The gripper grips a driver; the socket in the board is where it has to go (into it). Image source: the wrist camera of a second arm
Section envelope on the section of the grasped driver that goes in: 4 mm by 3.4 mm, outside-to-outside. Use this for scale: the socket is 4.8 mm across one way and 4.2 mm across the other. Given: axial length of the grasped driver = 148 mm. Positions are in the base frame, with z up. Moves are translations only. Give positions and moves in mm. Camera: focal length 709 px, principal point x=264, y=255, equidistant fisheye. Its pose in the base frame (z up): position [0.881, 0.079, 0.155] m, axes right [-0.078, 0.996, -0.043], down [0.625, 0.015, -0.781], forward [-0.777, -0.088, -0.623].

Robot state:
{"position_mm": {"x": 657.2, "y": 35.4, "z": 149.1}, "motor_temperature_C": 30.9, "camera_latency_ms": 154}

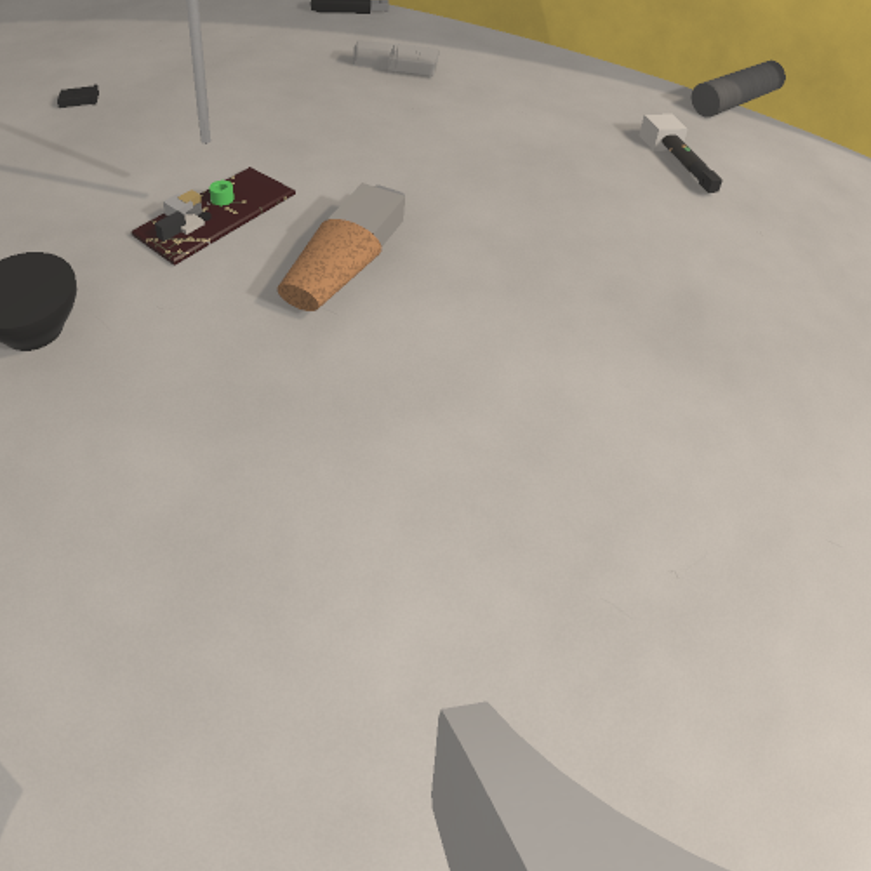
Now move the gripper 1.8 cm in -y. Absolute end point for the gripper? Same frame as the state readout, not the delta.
{"x": 657.2, "y": 17.4, "z": 149.1}

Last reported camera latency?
154 ms

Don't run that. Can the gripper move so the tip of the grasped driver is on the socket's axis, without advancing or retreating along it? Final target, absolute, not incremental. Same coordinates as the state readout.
{"x": 654.5, "y": 38.9, "z": 149.1}
